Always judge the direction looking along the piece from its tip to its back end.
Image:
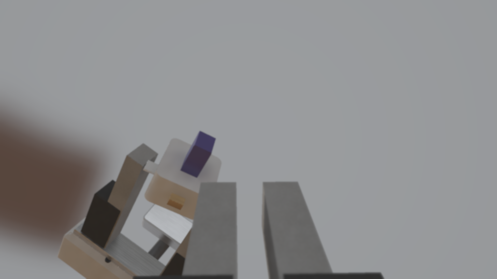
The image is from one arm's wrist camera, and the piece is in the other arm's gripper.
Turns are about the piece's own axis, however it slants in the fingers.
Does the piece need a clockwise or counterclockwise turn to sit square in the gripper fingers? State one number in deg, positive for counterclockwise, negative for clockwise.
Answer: -17
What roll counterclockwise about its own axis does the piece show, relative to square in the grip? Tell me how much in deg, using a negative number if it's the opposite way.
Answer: 17
